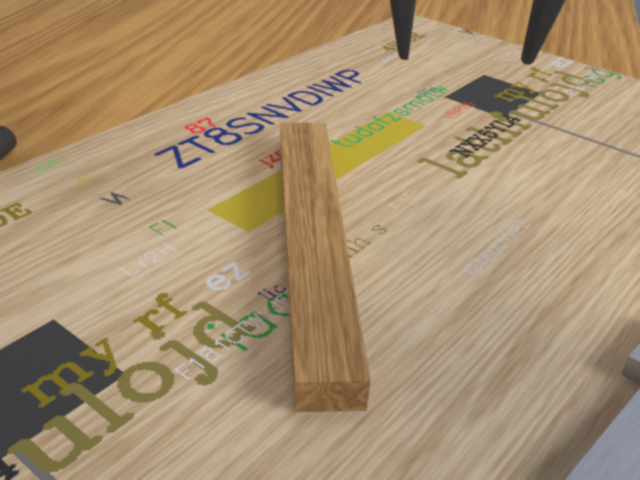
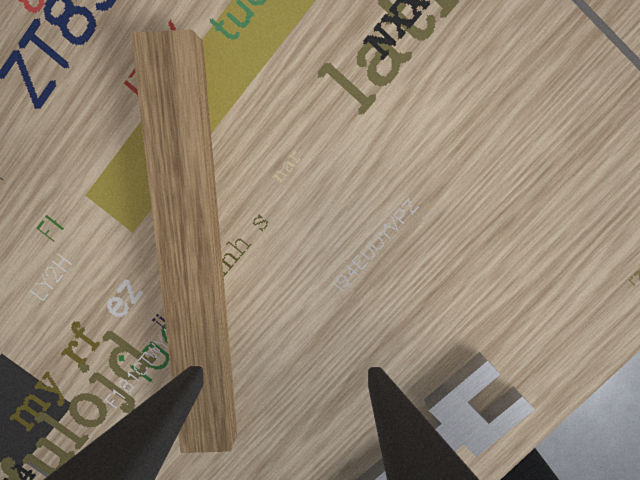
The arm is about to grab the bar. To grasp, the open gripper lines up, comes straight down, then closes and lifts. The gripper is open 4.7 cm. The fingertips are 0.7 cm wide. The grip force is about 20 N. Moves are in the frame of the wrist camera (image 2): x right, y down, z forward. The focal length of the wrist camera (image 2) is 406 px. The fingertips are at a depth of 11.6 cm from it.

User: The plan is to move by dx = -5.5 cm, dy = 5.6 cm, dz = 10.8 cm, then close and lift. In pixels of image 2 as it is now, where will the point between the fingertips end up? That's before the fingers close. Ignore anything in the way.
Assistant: (203, 412)

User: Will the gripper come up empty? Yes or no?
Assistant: No

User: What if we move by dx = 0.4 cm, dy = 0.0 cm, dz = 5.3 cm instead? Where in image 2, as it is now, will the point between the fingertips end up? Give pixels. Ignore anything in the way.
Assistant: (306, 333)
